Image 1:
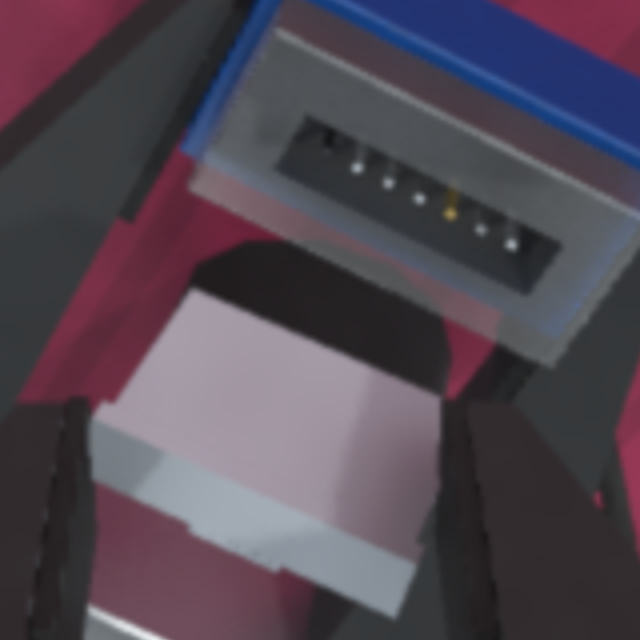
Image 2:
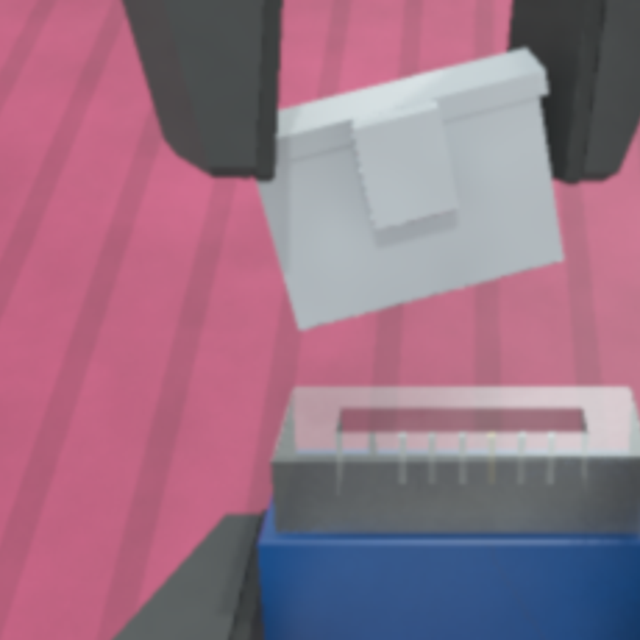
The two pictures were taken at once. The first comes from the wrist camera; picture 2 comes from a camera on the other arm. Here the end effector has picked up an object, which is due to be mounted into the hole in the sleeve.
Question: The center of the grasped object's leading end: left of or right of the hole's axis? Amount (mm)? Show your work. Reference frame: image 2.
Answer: Leading end at [427, 283], hole at [461, 420]
Gap along the axis ≈ 17.0 mm
Pushed straight in, it lands at [429, 454]
Its miss has a component of 32.8 px left
Scale that way ≈ 10.29 px/mm
Offset = 32.8 / 10.29 = 3.2 mm
=> Left, 3.2 mm
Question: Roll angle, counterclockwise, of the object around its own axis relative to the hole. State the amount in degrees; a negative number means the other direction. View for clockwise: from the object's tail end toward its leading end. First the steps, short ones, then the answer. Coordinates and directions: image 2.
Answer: Across its leading end, its midline runs from [296, 318] to [555, 249]
Matched to the hole, that would run from [296, 305] to [560, 261]
So it's rolled about 12° counterclockwise
=> 12
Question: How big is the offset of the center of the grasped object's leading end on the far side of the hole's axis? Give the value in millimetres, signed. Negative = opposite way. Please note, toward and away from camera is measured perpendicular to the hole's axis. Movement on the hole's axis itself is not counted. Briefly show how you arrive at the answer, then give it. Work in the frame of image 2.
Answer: Image 2: leading end at [427, 283], hole at [461, 420]
Image 1: leading end at [323, 371], hole at [418, 207]
Let g be the gap along the axis, d the offset away from image 2's camera, and s the offset to the right in image 2
s ≈ -3.2 mm
In image 2 it looks 12.2 mm out along the axis: 0.91 g + 0.41 d + 0.01 s = 12.2
In image 1 it looks 13.8 mm out along the axis: 0.5 g - 0.8 d + 0.32 s = 13.8
Solving: g = 17.0 mm, d = -7.9 mm
=> -7.9
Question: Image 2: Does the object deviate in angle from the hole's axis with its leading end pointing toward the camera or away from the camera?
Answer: Away
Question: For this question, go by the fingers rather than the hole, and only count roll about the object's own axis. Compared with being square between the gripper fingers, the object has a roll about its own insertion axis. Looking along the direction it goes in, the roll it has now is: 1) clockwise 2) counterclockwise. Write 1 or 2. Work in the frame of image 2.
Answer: 1
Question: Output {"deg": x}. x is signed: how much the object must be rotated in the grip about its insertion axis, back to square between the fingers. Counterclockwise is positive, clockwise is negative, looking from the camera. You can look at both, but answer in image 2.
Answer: {"deg": 14}
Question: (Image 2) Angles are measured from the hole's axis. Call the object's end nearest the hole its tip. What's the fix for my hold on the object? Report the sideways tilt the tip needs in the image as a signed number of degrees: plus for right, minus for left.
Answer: -10°
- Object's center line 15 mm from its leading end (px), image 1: [256, 494]
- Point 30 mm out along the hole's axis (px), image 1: [394, 415]
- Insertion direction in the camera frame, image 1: [0.14, -0.50, 0.86]
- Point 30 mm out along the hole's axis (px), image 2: [461, 118]
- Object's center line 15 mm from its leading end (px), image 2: [392, 126]
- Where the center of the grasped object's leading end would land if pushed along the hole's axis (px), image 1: [343, 260]
